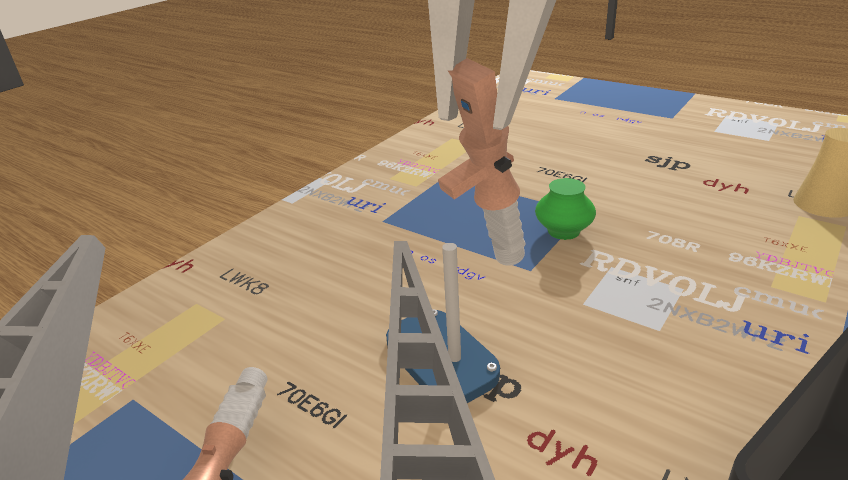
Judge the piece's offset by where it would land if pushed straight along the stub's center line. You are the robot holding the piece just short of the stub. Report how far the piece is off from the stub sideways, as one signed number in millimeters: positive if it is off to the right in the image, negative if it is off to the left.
+22.0 mm
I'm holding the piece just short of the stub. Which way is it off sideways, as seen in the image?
Right.
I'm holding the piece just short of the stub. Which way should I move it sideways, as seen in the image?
Left.
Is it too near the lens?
Yes
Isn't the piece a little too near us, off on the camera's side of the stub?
Yes
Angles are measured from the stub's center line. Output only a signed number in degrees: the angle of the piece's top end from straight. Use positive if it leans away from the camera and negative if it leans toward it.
-13
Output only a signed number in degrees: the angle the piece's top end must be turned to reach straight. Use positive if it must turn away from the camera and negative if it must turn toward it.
13
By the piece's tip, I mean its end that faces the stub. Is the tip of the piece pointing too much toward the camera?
No
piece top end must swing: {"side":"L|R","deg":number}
{"side":"R","deg":10}
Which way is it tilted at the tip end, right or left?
right
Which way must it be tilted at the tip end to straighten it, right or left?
left
